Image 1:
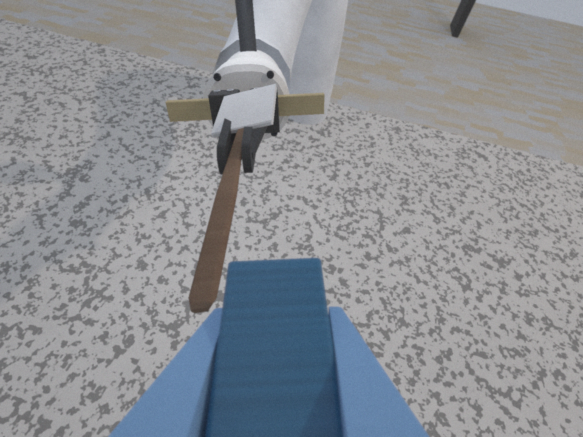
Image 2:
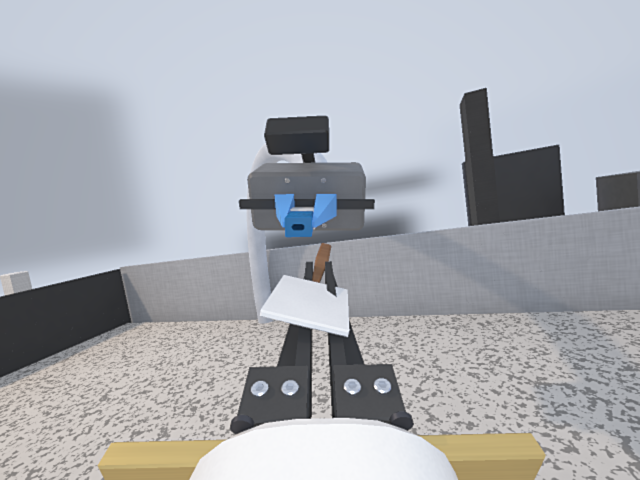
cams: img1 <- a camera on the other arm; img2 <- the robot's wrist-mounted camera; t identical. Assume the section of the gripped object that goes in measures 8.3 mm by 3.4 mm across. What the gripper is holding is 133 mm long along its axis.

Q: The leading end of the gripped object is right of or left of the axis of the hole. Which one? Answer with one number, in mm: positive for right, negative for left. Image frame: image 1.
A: -18
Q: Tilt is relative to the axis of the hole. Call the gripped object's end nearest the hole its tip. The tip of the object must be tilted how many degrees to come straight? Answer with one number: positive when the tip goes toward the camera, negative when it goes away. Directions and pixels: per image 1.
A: +3°
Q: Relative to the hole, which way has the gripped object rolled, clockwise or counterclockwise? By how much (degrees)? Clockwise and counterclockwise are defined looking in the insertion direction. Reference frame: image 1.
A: clockwise, 13°
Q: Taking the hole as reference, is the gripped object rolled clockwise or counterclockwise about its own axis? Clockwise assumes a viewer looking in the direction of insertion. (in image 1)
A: clockwise
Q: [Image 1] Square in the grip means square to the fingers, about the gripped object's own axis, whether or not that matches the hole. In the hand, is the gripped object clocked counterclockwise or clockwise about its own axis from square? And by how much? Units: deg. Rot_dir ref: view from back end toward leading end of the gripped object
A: clockwise, 13°
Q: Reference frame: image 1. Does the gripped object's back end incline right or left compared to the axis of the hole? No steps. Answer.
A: right
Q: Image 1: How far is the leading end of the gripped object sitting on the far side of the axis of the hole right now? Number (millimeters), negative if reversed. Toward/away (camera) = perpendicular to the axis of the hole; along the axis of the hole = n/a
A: 18
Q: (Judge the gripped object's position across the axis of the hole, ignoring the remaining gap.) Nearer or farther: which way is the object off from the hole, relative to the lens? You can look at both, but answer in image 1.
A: Farther
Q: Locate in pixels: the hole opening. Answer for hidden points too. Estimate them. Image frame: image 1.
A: x=276, y=279
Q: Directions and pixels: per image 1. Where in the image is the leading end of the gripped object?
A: x=199, y=310
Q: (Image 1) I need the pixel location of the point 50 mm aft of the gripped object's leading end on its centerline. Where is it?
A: x=227, y=189
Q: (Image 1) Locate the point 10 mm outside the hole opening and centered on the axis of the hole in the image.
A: x=276, y=247
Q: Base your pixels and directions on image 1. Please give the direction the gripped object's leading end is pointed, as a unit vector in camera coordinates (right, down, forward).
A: [-0.01, 0.72, -0.70]
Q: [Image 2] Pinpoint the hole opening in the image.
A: x=298, y=227
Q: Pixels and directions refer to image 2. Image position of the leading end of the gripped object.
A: x=326, y=244
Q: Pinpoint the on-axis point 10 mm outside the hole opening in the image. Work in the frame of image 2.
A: x=296, y=229
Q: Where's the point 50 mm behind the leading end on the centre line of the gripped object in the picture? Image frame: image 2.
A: x=321, y=261
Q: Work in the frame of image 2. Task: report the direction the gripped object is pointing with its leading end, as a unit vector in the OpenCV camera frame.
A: [0.08, -0.18, 0.98]
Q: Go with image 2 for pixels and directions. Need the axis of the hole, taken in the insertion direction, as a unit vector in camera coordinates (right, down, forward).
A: [0.02, -0.22, 0.97]
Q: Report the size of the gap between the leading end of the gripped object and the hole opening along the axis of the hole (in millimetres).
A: 1 mm
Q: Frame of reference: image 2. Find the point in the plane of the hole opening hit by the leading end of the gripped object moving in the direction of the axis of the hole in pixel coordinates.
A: x=326, y=244
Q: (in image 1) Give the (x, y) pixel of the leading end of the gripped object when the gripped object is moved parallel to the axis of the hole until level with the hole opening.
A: x=198, y=314
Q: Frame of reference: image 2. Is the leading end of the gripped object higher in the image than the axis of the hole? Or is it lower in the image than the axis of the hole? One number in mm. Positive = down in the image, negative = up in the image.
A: 14
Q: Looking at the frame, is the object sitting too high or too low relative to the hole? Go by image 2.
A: Too low
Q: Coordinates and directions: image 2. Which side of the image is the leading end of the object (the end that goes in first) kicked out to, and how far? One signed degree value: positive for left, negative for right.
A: -3°
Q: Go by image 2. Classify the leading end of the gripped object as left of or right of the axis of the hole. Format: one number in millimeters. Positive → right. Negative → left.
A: 22
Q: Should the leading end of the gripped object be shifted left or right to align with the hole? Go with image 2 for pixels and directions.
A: left
